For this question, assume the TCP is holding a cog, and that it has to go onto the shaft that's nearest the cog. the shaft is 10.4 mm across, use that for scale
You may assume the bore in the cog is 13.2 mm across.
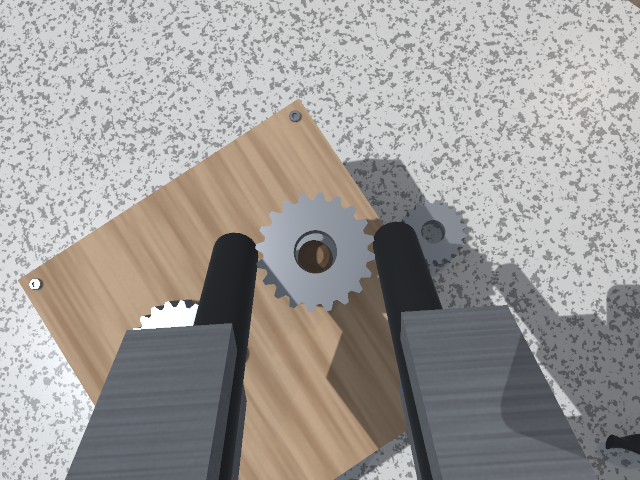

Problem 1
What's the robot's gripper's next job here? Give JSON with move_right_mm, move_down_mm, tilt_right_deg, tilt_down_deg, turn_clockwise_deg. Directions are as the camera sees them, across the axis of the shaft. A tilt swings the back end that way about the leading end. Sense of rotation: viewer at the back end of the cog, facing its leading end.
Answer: {"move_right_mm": -0.7, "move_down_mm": 0.6, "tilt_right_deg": 0, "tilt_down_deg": 0, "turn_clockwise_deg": 0}

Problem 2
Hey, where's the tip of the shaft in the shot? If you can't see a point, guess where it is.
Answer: (313, 255)

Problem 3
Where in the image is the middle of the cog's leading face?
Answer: (315, 253)

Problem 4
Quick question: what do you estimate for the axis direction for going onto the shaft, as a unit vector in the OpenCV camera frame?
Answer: [0.01, 0.07, 1.00]

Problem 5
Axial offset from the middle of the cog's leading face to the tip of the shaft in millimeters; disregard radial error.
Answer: Unclear when looking along the axis: roughly 0 to 10 mm. A look from the side would help.

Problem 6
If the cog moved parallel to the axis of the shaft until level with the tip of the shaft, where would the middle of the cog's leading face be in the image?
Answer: (315, 253)

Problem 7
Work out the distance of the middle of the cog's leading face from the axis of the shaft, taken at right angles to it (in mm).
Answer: 0.9
